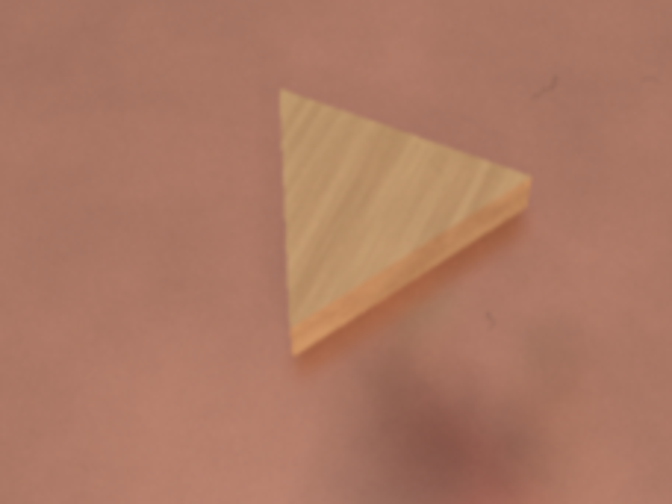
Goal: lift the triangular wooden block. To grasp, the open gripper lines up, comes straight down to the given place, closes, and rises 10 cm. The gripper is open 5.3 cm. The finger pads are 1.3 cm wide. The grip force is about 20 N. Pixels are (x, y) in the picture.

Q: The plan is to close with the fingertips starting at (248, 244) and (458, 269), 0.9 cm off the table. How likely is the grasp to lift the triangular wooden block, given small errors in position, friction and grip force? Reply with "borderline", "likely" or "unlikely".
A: borderline
